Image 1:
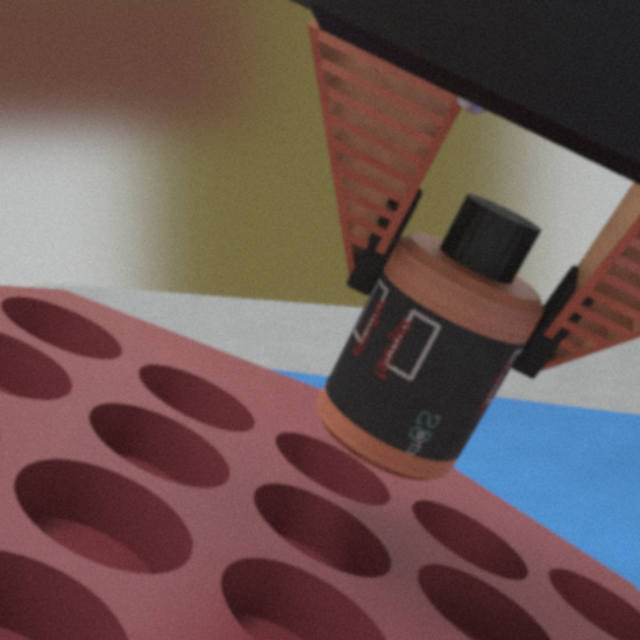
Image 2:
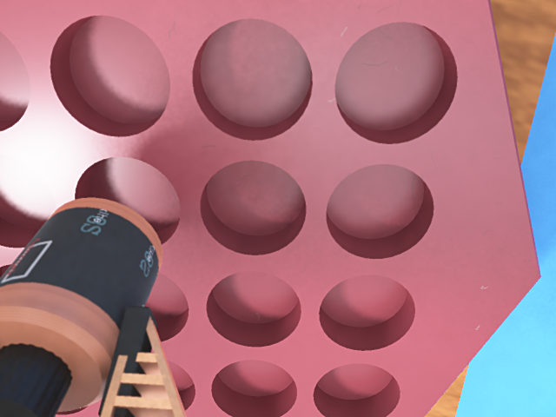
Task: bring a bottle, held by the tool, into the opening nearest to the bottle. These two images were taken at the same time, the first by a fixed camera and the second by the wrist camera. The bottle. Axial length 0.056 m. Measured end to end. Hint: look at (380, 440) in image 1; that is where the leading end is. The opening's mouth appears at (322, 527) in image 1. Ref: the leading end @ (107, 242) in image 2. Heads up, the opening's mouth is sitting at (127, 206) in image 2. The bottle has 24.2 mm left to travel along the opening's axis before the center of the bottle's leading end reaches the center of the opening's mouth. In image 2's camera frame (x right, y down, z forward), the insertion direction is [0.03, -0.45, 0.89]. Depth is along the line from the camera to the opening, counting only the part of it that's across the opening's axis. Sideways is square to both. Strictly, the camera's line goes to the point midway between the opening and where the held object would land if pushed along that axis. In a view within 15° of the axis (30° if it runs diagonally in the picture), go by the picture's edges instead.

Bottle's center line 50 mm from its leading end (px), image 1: (490, 237)
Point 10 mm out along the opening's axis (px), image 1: (343, 491)
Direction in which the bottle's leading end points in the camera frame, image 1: [-0.40, 0.85, 0.34]
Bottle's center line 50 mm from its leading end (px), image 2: (18, 395)
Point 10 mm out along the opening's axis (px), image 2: (118, 220)
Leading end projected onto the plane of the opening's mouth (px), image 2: (132, 205)
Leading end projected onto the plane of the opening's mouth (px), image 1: (329, 530)
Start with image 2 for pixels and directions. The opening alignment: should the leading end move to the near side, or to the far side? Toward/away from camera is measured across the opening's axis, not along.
Far side
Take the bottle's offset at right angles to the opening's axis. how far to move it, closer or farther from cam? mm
farther, 1.5 mm
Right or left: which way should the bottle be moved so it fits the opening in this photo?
left
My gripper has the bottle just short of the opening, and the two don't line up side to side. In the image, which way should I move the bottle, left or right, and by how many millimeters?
Left, 1.1 mm
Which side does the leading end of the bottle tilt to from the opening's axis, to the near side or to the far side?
Near side
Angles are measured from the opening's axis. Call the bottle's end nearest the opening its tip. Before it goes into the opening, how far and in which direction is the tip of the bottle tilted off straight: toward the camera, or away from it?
6° toward the camera
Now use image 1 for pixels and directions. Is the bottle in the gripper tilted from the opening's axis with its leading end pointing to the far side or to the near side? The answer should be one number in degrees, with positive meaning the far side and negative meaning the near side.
7
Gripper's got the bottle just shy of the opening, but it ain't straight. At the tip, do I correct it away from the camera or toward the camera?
Toward
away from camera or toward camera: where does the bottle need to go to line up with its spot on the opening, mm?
toward camera, 0.9 mm
